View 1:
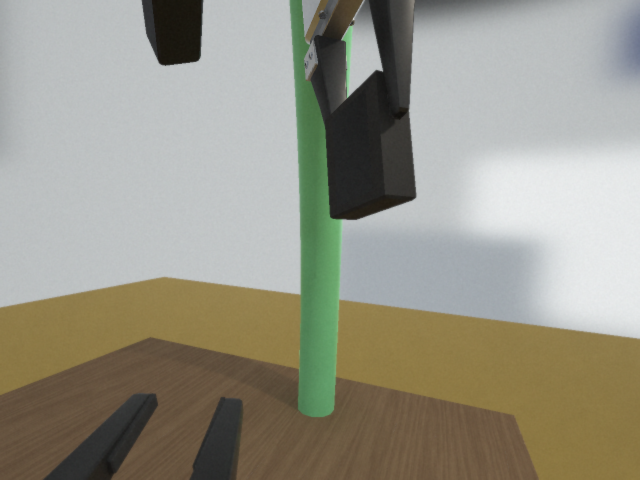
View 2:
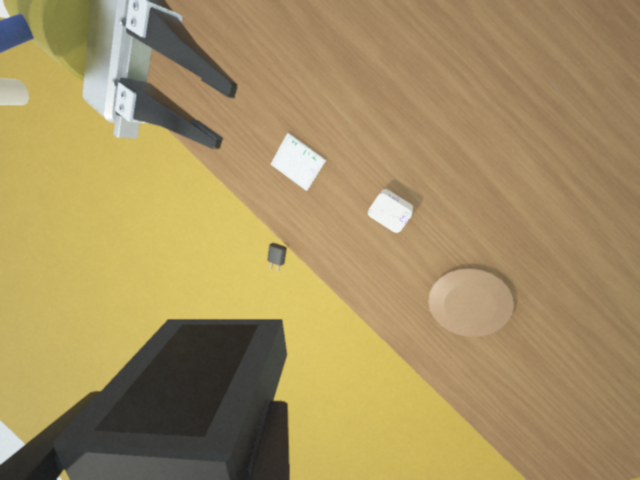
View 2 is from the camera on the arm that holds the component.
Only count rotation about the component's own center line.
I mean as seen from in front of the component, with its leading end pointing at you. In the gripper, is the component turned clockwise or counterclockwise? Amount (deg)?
5° clockwise
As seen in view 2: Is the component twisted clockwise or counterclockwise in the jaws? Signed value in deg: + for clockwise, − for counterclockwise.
-5
